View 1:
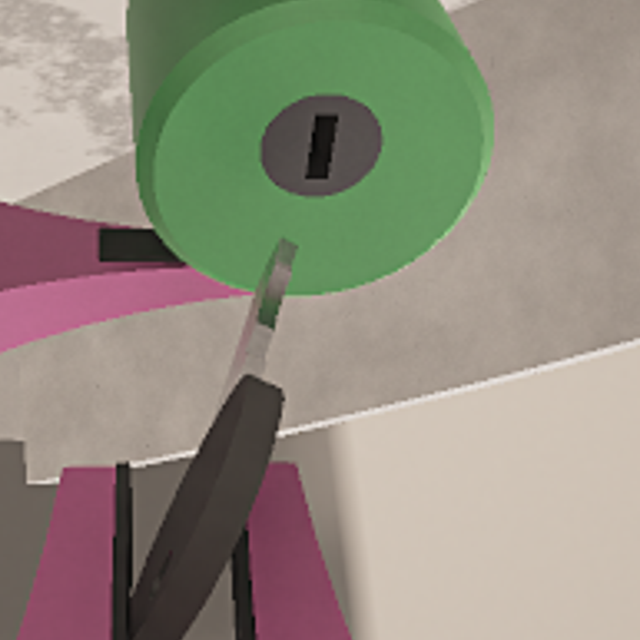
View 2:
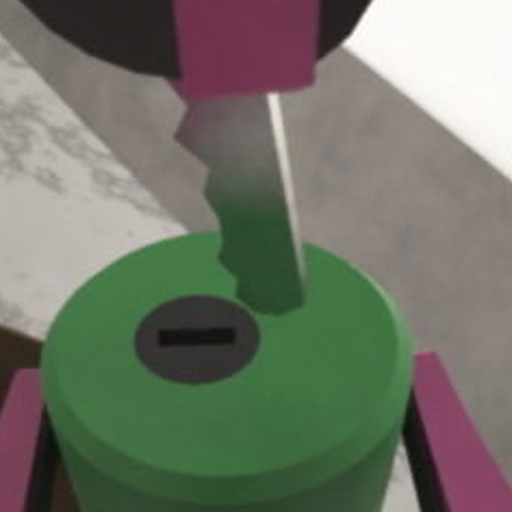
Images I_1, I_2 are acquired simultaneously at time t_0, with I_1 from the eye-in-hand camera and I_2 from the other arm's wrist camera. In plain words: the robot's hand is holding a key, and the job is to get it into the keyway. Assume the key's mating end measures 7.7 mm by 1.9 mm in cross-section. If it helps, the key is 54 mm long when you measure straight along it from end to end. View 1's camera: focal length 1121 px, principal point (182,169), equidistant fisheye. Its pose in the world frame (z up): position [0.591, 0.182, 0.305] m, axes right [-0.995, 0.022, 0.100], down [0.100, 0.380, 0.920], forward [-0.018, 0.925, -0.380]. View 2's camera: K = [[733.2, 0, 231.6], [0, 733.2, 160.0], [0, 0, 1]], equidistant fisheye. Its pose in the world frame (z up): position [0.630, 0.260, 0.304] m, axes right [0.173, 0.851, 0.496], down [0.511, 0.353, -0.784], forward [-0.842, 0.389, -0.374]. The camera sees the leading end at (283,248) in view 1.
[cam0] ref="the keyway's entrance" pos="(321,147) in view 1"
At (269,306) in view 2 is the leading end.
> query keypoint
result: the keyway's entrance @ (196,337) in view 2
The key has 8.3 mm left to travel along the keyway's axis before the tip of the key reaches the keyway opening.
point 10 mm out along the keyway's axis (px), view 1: (338,202)
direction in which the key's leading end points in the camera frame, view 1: [0.22, -0.42, 0.88]
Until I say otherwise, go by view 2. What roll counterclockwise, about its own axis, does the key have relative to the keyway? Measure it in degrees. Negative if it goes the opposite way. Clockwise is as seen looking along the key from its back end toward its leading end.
-17
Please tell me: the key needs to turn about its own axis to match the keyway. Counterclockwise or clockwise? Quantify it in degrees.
counterclockwise, 17°
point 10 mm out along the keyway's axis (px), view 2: (191,266)
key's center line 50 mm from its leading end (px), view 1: (176,590)
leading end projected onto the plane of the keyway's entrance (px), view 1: (273,201)
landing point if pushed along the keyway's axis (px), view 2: (269,364)
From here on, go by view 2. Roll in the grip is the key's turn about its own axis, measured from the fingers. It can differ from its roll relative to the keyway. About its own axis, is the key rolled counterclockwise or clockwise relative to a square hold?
clockwise
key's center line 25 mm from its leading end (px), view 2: (225,132)
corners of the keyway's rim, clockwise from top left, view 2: (158,330), (235,327), (236,344), (157,347)
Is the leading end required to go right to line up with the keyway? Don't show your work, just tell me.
no
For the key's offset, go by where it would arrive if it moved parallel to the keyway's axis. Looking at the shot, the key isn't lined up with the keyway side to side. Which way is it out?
Right
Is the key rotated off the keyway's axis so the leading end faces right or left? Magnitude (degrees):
right, 8°
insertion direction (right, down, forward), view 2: [0.03, 0.85, 0.52]
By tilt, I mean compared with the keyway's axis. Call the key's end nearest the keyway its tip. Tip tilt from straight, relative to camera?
18° away from the camera.
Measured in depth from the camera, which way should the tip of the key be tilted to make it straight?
Toward the camera
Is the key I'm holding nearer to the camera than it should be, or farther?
It's nearer than it should be.
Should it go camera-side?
No.
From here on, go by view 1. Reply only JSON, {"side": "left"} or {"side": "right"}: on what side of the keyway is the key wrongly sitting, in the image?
{"side": "left"}
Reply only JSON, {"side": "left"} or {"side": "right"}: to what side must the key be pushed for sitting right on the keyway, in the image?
{"side": "right"}
